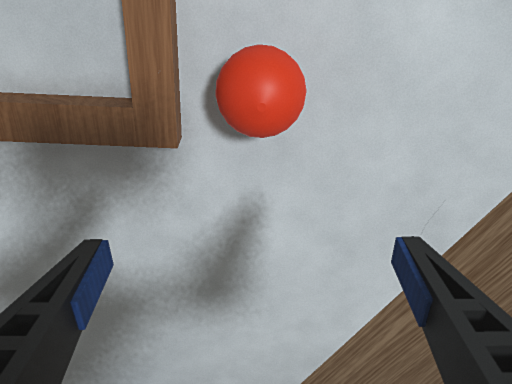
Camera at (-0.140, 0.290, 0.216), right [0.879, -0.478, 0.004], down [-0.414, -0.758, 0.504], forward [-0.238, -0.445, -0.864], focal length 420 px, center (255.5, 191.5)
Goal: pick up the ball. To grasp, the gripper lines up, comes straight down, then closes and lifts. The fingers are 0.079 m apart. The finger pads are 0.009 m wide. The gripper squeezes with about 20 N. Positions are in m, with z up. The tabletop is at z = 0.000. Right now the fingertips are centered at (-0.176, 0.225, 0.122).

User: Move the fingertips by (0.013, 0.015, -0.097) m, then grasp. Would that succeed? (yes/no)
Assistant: yes

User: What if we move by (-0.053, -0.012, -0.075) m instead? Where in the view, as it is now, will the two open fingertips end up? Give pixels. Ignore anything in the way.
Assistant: (84, 214) and (250, 212)

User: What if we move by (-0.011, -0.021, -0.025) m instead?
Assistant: (143, 261) and (362, 259)

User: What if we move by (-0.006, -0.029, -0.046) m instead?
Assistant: (176, 236) and (369, 234)

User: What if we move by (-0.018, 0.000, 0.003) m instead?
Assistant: (58, 281) and (335, 279)

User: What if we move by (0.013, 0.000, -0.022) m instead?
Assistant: (164, 193) and (413, 191)

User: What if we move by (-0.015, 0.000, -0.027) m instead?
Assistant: (98, 220) and (327, 218)
